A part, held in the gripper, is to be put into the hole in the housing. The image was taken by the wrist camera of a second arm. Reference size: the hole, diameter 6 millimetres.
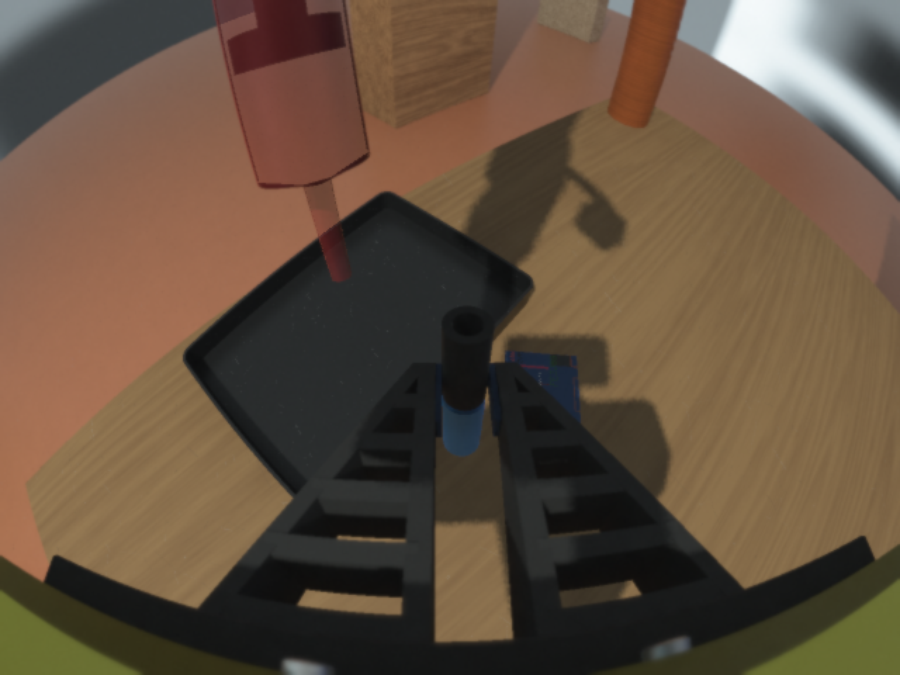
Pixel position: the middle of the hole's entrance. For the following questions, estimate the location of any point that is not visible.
[468, 324]
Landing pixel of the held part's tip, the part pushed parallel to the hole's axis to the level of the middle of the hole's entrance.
[343, 284]
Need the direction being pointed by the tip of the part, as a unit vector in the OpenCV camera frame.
[0.09, 0.74, 0.66]
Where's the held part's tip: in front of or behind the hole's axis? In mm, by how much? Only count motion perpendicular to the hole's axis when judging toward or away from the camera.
behind, 15 mm
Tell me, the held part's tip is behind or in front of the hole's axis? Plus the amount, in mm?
behind, 15 mm
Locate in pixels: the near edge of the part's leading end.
[341, 281]
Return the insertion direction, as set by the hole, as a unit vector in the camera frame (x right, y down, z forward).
[-0.01, 0.68, 0.74]
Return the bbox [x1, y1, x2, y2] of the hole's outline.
[451, 312, 484, 336]
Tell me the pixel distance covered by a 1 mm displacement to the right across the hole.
5.4
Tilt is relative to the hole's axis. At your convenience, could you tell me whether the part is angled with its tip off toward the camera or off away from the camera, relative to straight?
Toward
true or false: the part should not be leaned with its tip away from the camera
false
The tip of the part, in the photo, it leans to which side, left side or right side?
right
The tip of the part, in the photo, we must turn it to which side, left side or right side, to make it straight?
left
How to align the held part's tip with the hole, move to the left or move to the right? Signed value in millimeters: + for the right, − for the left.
23
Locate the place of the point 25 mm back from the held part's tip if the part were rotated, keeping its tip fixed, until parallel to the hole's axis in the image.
[320, 162]
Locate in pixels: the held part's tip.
[341, 275]
